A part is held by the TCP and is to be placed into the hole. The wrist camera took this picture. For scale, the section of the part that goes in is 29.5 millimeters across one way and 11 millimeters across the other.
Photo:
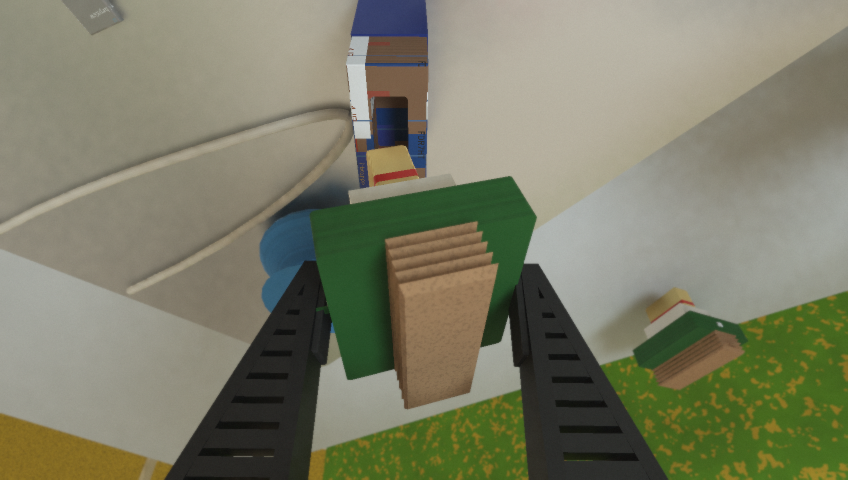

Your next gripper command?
Tilt the part's back end 14° left, pivoting on its tip. Move the part 2.3 mm farther from the camera. Then slide it straight in.

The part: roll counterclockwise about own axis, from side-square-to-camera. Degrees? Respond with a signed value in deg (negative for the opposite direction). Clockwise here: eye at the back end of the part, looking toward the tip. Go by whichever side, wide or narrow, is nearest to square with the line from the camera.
-11

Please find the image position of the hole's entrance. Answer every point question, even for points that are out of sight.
(390, 137)

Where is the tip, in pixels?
(387, 186)

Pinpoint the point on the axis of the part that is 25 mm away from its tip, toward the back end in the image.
(408, 249)

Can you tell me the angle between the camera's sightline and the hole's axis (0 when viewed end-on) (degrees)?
33

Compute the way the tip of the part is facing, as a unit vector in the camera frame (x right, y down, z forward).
[-0.27, -0.72, 0.64]

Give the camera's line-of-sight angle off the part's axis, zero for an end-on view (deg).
43

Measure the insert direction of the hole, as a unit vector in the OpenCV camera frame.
[-0.02, -0.72, 0.70]

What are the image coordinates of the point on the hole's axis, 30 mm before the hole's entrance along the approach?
(388, 194)

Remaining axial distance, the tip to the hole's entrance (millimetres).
29.3 mm

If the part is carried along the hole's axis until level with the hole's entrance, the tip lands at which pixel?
(390, 131)

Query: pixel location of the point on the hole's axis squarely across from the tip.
(388, 192)
